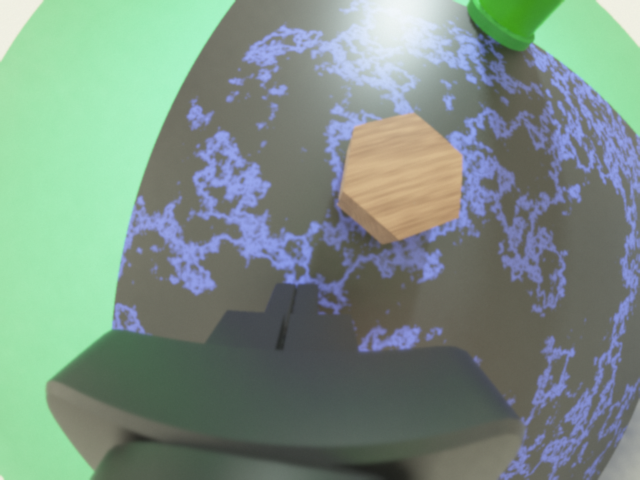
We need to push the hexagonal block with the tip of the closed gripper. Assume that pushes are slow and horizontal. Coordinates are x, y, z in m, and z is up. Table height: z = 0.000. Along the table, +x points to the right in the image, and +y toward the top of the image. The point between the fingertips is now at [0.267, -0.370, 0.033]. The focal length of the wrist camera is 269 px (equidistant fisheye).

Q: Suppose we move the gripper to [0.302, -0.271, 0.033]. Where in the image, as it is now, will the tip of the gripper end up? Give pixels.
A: [359, 128]

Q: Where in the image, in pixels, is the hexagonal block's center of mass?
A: [398, 180]

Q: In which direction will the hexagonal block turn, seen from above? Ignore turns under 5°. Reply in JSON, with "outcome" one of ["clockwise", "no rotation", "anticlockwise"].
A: {"outcome": "clockwise"}
